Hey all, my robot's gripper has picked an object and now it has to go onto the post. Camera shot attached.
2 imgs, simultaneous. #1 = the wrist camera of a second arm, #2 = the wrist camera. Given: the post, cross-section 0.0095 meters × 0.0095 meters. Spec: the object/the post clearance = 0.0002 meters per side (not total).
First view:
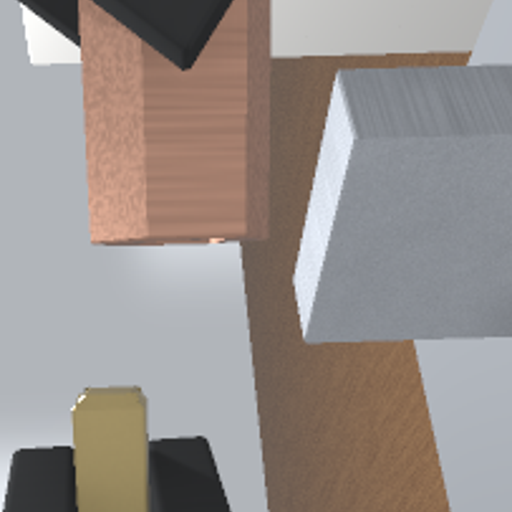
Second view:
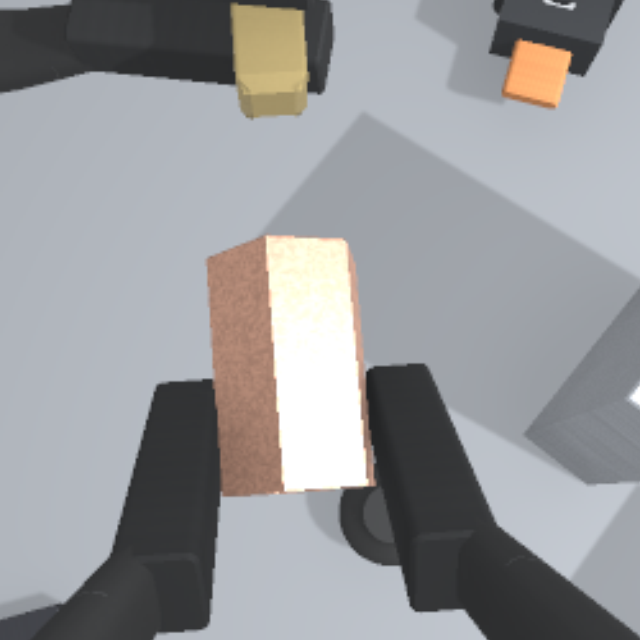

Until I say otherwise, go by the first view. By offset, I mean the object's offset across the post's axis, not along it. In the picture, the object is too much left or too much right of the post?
Too much right
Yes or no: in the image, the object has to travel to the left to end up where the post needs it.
Yes
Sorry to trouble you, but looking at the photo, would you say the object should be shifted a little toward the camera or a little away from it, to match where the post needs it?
away
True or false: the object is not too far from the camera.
True
